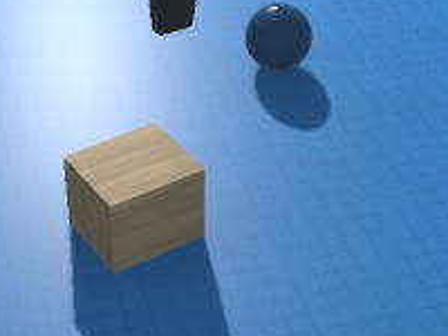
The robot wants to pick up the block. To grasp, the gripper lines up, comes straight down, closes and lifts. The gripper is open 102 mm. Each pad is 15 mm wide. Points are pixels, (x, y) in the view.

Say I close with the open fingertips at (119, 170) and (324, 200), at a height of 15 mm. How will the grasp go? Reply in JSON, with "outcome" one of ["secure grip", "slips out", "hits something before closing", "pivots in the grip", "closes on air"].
{"outcome": "hits something before closing"}
